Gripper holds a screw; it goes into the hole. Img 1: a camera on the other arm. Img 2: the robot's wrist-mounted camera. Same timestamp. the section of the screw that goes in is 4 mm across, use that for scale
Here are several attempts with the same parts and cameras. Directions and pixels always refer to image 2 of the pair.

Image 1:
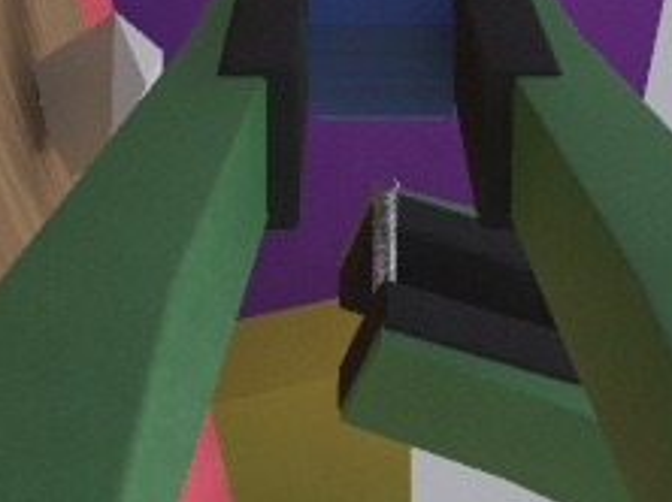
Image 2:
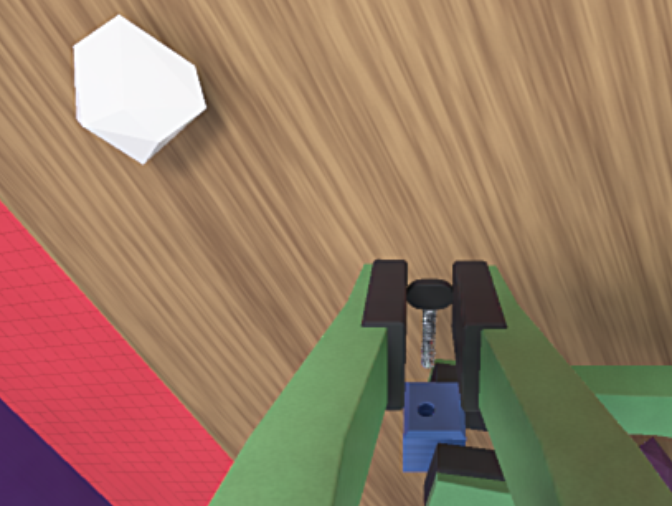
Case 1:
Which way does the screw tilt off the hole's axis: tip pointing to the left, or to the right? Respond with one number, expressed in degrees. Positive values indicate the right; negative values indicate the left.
0
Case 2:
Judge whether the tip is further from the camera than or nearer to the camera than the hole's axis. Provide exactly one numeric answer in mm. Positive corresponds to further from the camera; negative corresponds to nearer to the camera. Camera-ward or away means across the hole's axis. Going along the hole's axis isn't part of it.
0.0

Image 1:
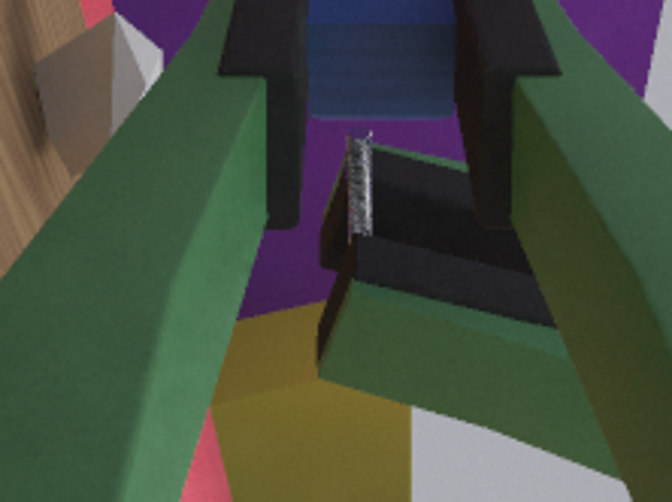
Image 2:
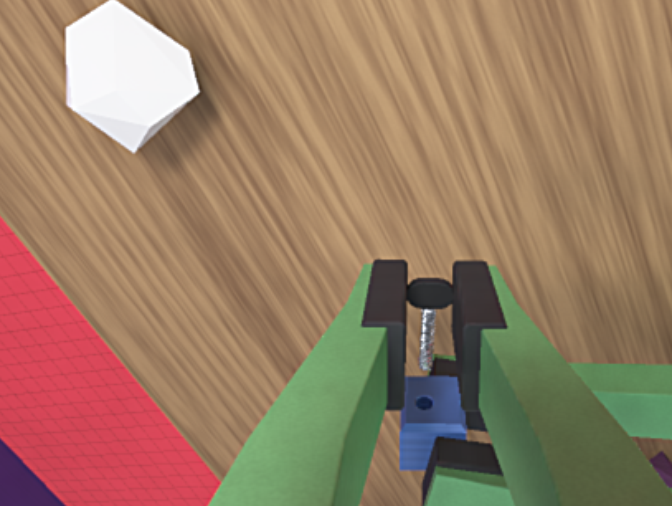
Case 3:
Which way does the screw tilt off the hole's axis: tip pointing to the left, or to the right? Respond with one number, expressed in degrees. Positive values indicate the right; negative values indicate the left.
-2
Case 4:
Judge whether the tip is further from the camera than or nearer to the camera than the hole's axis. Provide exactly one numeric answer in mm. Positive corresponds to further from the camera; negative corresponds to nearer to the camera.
+4.4
